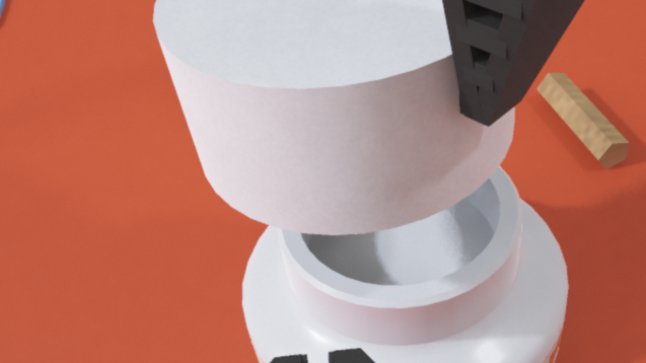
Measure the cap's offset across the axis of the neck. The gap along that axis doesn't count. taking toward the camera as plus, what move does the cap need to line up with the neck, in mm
-2.6 mm
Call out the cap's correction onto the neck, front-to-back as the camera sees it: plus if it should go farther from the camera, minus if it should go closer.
+2.6 mm
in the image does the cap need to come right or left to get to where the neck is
right
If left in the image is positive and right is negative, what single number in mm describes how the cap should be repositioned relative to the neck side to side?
-6.4 mm
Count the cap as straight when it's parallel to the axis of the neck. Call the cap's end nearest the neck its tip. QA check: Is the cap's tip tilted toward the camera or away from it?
The tip is tilted 2° toward the camera.
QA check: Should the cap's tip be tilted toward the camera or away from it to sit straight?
The tip should be tilted 2° away from the camera.
